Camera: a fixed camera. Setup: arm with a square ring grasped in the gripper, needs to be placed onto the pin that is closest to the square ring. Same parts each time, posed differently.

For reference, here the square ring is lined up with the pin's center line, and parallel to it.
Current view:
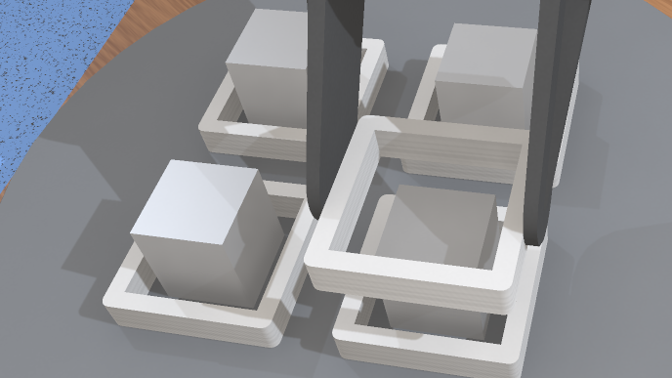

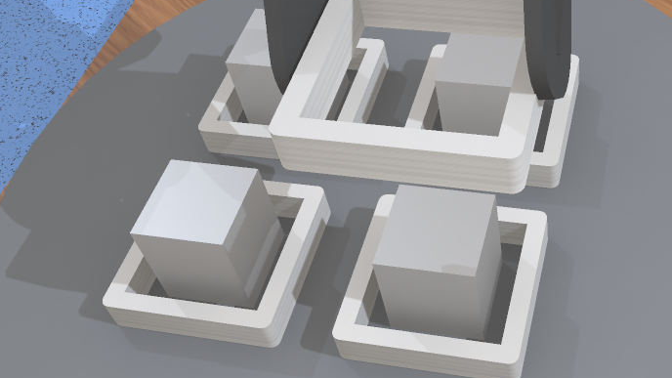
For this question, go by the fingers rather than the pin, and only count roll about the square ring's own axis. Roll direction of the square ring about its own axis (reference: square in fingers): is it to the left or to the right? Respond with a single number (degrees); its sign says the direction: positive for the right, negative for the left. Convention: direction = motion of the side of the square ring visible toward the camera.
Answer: 0
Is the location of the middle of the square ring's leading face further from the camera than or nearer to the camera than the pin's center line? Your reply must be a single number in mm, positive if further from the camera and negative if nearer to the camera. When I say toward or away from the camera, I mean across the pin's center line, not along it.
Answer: -3
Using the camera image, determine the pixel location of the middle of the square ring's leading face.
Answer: (427,93)
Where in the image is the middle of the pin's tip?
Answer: (435,228)
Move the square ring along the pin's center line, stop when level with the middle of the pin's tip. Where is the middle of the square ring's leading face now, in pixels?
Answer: (452,235)
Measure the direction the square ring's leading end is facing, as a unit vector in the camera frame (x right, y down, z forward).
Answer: [0.08, 0.63, 0.77]

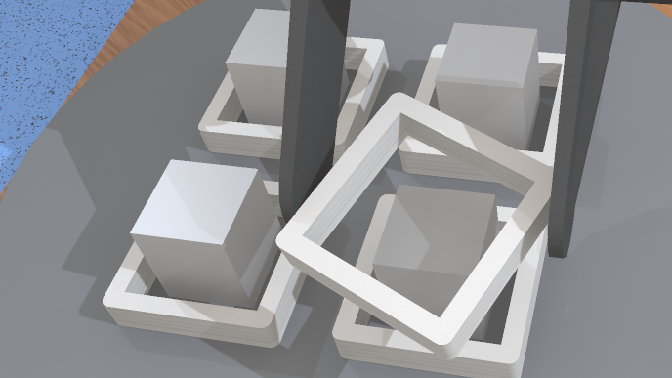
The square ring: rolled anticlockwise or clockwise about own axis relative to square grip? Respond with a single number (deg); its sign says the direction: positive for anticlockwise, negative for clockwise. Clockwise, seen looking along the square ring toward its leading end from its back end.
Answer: -23
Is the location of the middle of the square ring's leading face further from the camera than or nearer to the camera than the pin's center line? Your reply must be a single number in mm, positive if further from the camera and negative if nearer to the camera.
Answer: -6
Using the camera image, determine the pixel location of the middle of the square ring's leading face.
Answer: (425,228)
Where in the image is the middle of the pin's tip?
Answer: (435,228)
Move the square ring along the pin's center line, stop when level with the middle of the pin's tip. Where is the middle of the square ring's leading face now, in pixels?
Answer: (430,251)
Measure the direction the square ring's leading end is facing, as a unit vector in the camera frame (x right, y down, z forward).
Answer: [0.11, 0.48, 0.87]

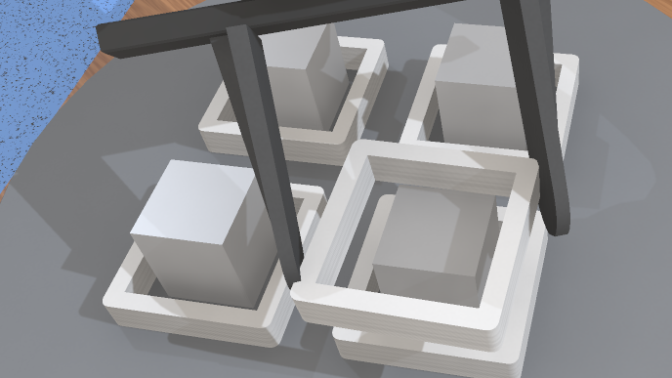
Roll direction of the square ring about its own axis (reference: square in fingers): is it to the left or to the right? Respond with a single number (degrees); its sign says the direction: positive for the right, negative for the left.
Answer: -26
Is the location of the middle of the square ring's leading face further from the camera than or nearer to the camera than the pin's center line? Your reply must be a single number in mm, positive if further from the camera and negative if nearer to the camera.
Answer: -7
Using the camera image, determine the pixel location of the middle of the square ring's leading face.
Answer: (425,250)
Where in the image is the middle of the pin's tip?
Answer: (435,228)
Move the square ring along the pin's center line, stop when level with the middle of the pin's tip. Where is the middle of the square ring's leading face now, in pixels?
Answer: (426,254)
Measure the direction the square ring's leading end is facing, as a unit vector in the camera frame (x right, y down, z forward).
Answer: [0.10, 0.61, 0.78]

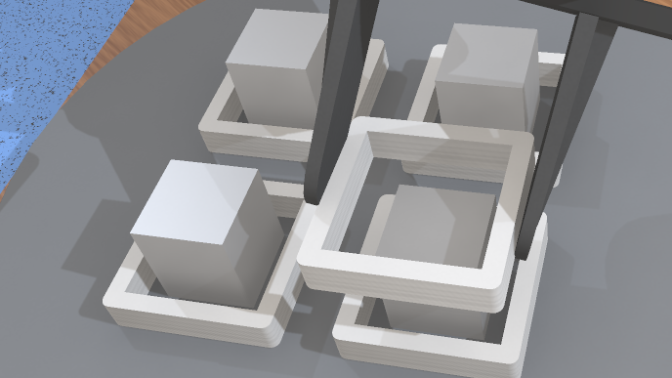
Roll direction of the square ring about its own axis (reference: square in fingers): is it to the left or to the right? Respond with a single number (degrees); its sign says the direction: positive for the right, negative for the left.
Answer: 1
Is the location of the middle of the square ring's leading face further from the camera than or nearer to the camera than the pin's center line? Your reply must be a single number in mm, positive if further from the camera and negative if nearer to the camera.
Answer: 2
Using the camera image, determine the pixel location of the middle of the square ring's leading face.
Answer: (425,221)
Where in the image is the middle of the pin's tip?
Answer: (435,228)
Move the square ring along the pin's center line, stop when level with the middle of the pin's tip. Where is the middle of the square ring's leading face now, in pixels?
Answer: (425,222)
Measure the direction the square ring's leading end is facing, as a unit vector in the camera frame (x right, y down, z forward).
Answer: [0.08, 0.64, 0.77]

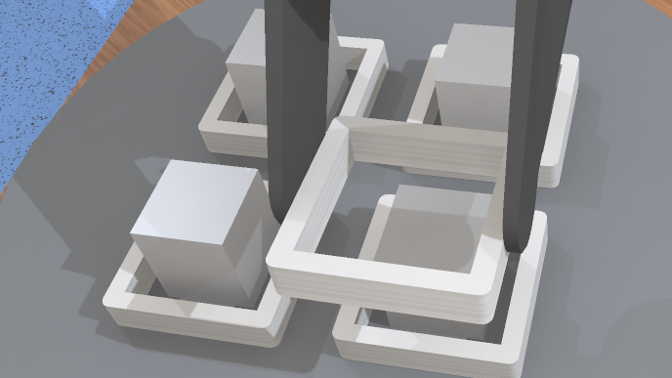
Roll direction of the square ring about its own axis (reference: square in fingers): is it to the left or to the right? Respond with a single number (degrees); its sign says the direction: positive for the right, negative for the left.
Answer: 0
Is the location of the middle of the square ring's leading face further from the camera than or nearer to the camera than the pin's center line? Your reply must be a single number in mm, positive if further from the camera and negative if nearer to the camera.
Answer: -9
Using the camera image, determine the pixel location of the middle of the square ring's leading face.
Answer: (409,226)
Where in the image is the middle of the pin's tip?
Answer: (435,228)
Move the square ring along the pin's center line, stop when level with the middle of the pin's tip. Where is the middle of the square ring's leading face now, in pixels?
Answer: (417,263)
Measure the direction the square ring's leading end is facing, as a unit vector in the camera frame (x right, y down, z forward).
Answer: [0.05, 0.69, 0.72]
